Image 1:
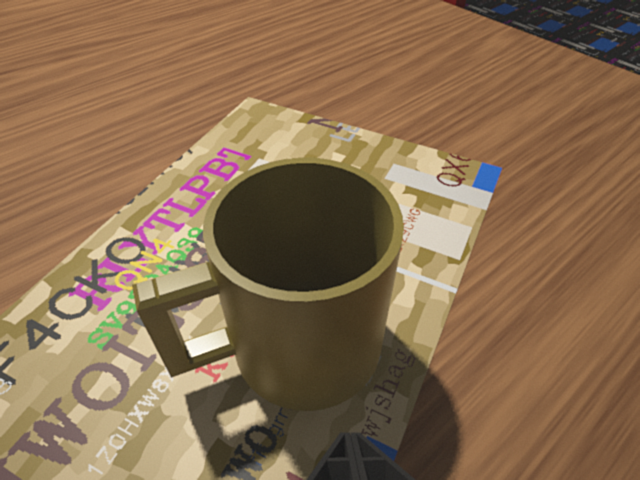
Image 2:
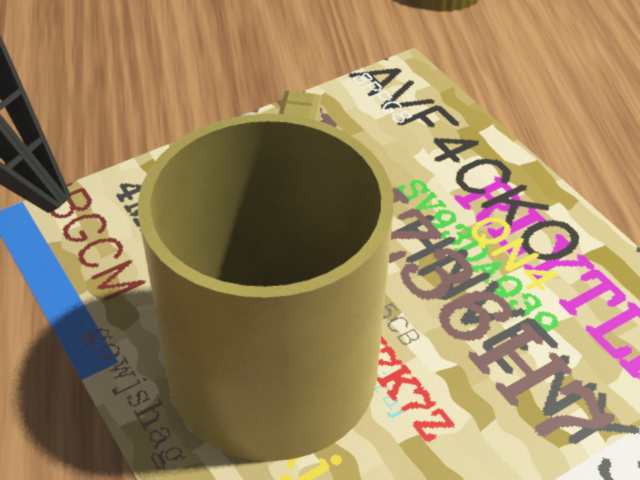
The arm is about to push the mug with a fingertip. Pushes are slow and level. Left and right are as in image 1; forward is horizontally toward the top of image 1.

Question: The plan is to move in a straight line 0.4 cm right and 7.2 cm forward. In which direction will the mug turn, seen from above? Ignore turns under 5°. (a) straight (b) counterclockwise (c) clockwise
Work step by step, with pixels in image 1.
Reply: The push goes from (350, 445) to (352, 262).
In image 1, it goes mostly up.
The center of mass is at (292, 301). Projected to the push's height, it's at (290, 272).
The push's line passes right of the center of mass.
Pushing up, right of the center of mass, turns it counterclockwise.
Answer: b
